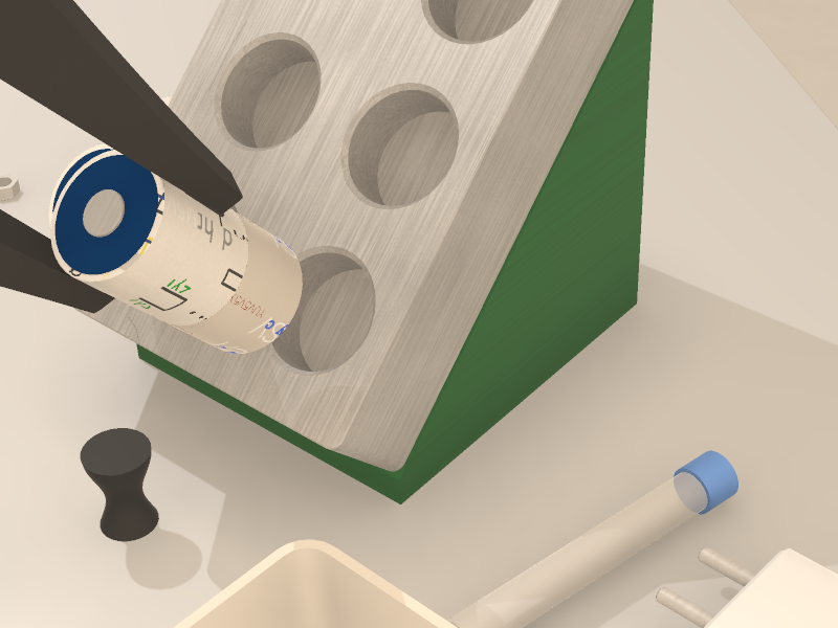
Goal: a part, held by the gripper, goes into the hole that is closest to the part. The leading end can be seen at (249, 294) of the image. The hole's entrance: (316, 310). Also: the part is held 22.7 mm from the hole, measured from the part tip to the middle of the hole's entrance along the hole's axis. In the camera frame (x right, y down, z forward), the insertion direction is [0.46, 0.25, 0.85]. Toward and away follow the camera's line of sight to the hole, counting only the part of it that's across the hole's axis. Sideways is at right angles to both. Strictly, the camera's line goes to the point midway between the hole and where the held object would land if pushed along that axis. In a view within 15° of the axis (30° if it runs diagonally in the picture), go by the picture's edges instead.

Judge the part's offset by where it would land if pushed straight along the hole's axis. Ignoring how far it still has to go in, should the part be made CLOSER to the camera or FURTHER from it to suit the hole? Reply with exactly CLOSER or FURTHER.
CLOSER
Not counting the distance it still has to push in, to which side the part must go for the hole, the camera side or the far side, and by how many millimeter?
To the camera side, 5.7 mm.
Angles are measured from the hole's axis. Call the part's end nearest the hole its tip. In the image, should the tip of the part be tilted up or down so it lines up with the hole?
up
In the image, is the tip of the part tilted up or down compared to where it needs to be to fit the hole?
down
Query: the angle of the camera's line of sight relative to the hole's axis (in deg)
35
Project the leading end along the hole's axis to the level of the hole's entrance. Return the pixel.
(295, 315)
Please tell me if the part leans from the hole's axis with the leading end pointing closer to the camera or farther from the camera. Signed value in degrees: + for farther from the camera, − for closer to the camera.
-1
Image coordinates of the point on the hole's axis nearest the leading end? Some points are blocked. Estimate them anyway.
(272, 288)
